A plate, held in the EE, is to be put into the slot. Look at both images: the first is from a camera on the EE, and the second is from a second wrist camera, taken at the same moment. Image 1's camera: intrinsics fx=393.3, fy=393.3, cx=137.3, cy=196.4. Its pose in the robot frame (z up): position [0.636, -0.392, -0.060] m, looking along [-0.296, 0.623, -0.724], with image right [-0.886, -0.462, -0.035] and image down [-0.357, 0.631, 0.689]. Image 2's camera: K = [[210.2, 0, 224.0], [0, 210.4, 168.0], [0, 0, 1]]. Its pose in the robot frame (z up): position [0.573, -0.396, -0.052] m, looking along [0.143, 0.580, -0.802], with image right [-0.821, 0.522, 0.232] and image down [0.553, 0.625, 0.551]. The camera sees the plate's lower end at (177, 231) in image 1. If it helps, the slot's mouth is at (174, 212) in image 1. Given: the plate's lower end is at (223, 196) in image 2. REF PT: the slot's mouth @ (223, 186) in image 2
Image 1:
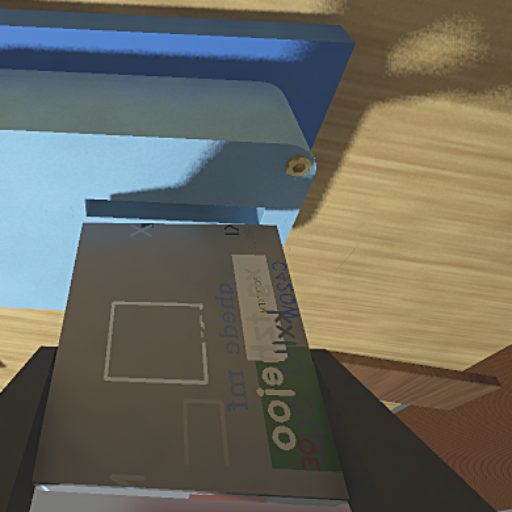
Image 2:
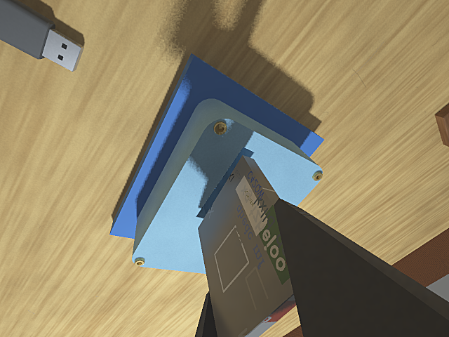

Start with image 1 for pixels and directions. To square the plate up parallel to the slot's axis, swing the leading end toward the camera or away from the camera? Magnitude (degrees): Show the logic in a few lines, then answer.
Leading end at (177, 231)
50 mm back along its center line: (184, 471)
If it were straight, that would be at (189, 470)
The difference has a component of 1.7 px away from the camera
At about 1.56 px/mm, that's 1.7 / 1.56 = 1.1 mm
Its rear end leans asin(1.1 / 50) = 1° that way, so its leading end points toward the camera
So: 1° away
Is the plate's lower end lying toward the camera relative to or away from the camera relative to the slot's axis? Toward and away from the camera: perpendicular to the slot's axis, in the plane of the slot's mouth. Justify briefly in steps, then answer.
Image 1: leading end at (177, 231), slot at (174, 212)
Image 2: leading end at (223, 196), slot at (223, 186)
Let g be the gap along the axis, d the offset away from image 1's camera, and s the offset to the right in image 1
s ≈ 0.6 mm
In image 1 it looks 4.6 mm out along the axis: 0.72 g + 0.7 d = 4.6
In image 2 it looks -1.6 mm across the axis (right is positive): 0.77 d + 0.64 s = -1.6
Solving: g = 8.9 mm, d = -2.6 mm
So: toward
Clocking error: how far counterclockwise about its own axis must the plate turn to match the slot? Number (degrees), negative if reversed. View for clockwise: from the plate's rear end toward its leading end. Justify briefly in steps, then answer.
Across its leading end, its midline runs from (84, 229) to (274, 232)
Matched to the slot, that would run from (83, 225) to (272, 236)
So it's rolled about 4° counterclockwise
So: -4
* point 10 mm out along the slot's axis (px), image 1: (175, 241)
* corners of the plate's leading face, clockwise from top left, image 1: (82, 221), (276, 224), (271, 240), (85, 237)
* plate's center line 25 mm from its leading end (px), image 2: (238, 239)
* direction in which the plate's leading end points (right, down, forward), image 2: [-0.24, -0.57, 0.79]
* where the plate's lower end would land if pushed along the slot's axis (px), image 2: (219, 184)
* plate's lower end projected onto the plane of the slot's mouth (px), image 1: (176, 205)
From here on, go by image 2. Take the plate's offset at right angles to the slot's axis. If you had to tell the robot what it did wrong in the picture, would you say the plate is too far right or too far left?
I'd say it's too far left.
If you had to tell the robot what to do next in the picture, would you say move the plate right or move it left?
I'd say move it right.
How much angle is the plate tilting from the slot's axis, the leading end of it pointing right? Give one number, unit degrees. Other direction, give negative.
0
